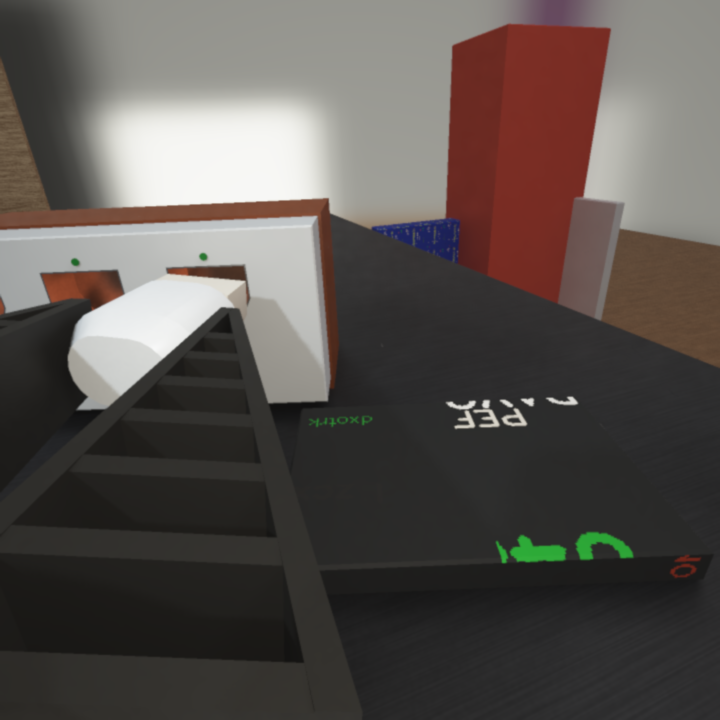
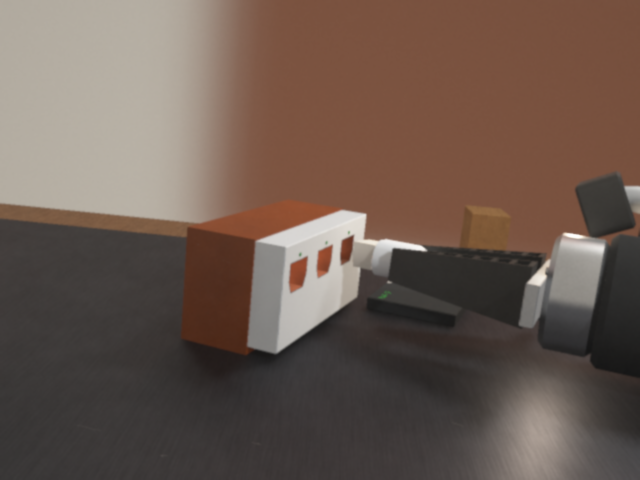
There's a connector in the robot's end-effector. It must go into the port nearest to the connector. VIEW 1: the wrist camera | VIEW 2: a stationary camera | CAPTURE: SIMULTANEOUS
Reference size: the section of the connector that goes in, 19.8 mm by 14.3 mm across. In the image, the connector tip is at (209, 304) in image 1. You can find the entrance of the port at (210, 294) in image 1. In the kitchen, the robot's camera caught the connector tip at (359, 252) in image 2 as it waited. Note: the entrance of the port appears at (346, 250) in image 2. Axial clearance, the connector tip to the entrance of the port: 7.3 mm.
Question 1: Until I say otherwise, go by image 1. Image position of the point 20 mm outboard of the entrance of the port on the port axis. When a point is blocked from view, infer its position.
(184, 320)

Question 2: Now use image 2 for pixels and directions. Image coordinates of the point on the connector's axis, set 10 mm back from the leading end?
(376, 256)

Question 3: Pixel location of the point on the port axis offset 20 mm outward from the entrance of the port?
(380, 256)

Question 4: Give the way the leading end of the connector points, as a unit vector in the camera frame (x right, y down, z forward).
[-0.87, -0.17, 0.46]

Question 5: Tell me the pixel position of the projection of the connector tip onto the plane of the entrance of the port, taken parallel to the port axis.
(347, 250)

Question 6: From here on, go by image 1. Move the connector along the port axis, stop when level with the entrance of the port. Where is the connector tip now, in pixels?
(217, 296)

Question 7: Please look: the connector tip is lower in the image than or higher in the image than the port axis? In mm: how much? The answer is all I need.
Lower, 1 mm

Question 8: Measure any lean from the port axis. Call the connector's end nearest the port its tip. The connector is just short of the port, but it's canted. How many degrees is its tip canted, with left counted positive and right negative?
-6°

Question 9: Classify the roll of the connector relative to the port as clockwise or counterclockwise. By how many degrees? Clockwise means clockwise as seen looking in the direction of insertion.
Clockwise, 6°

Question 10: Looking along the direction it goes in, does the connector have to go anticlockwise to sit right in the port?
Yes
